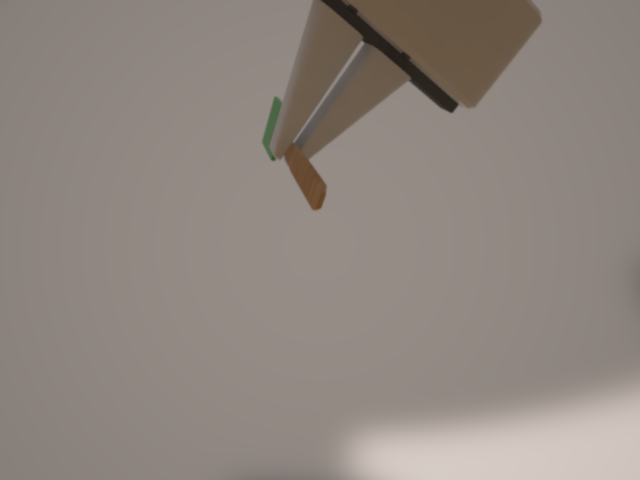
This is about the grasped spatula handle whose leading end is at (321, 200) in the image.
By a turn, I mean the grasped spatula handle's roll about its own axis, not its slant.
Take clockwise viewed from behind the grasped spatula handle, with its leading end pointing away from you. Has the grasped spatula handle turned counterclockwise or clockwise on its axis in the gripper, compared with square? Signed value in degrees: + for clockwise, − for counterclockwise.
18.3
